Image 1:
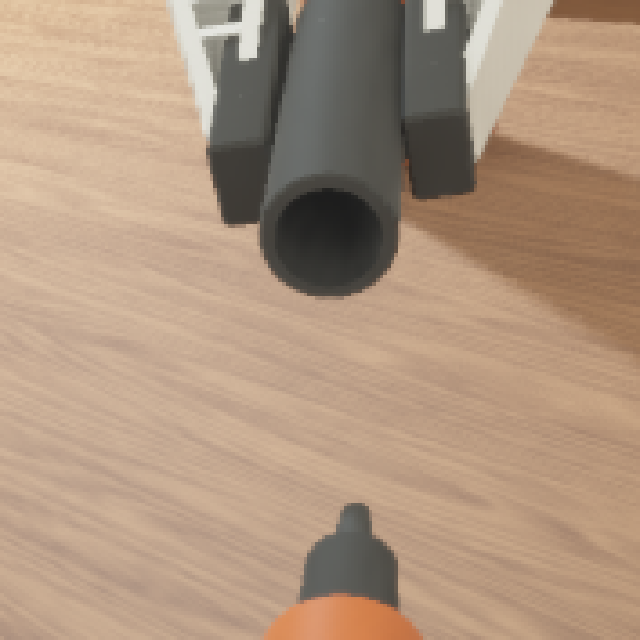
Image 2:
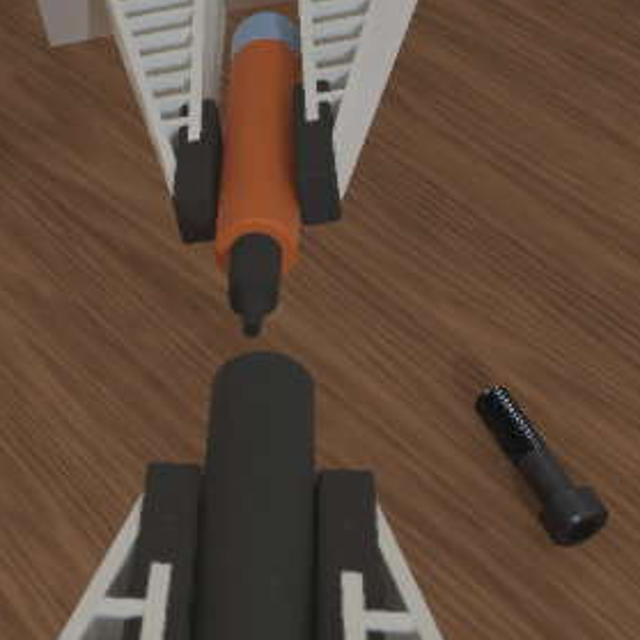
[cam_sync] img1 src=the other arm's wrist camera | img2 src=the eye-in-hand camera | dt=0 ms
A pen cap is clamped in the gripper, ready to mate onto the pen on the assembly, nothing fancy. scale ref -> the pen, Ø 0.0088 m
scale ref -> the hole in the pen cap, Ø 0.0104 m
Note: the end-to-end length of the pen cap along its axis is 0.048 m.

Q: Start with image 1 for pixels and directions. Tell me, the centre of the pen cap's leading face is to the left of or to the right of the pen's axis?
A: Left
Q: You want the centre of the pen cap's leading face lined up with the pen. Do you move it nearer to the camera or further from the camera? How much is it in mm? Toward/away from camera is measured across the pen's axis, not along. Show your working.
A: Image 1: leading end at (328, 238), pen at (355, 514)
Image 2: leading end at (262, 389), pen at (251, 330)
Let g be the gap along the axis, d the offset away from image 1's camera, and s the offset to the right in image 1
s ≈ -5.0 mm
In image 1 it looks 25.8 mm out along the axis: 0.59 g - 0.81 d - 0.02 s = 25.8
In image 2 it looks 7.4 mm out along the axis: 0.64 g + 0.75 d + 0.2 s = 7.4
Solving: g = 27.1 mm, d = -12.0 mm
Answer: Further, 12.0 mm
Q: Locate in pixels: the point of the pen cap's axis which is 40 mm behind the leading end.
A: (349, 62)
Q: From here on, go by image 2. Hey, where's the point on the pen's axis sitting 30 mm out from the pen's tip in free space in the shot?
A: (244, 473)
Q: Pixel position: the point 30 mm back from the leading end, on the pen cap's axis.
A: (255, 569)
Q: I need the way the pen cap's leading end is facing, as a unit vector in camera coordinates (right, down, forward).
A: [0.10, -0.71, 0.69]
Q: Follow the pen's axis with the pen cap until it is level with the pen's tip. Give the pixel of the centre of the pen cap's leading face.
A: (267, 262)
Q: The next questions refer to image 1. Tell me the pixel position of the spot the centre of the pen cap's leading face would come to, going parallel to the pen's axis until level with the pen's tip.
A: (309, 393)
